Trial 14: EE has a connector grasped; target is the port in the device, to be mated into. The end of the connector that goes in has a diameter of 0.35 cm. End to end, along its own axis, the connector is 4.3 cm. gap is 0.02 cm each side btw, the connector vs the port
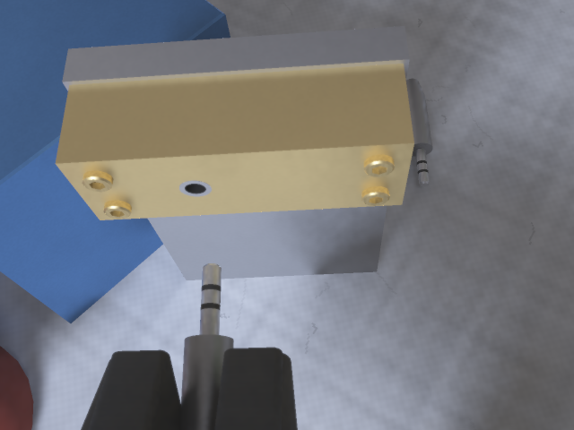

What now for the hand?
Tilt the connector's tail end 3° towards the camera, pivoting on its tip. Move the connector 3.7 mm left and 7.6 mm towards the camera. Then guide it straight in.

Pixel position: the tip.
(212,265)

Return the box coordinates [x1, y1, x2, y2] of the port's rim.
[184, 183, 206, 193]

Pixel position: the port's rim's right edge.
(206,189)

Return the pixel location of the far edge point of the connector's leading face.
(211,267)

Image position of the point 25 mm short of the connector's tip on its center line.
(206,404)

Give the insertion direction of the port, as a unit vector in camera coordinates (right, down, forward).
[-0.02, -0.89, 0.45]

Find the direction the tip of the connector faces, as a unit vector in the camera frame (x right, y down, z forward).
[-0.01, -0.91, 0.41]

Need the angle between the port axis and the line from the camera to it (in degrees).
61°

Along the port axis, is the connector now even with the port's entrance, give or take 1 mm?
no

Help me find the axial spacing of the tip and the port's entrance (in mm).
11.9 mm

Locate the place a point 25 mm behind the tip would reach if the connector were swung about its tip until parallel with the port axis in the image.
(206,403)

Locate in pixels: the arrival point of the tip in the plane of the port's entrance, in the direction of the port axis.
(214,208)

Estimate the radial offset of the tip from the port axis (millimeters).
8.5 mm
